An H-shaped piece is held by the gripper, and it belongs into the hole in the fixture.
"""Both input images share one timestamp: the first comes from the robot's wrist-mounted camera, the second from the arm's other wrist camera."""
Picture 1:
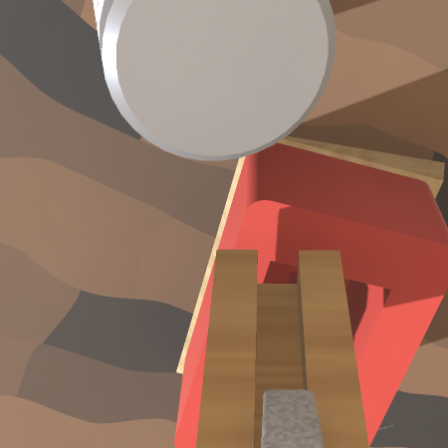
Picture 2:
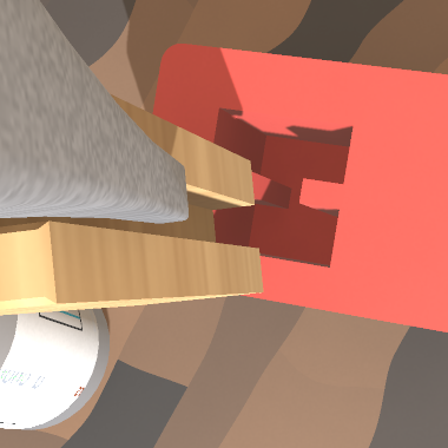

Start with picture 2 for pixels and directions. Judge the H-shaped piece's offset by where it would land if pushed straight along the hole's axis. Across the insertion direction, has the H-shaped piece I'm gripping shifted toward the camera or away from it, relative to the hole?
It has shifted away from the camera.

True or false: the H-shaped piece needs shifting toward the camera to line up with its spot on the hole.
True

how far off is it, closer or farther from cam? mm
farther, 10 mm

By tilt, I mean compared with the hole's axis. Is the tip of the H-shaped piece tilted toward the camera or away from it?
away

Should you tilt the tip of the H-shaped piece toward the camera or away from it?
toward

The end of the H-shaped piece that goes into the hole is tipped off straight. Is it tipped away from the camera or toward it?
away

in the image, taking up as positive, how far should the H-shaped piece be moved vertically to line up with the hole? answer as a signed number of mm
+13 mm

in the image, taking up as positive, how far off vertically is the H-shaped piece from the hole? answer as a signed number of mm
-13 mm

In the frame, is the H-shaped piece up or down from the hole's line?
It's down from the line in the frame.

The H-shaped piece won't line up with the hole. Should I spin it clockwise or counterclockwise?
Spin it 15.4° clockwise.

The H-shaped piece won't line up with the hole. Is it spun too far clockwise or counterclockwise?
It's spun 15.4° too far counterclockwise.

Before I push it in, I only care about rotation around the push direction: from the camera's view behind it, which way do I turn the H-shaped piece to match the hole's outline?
Clockwise
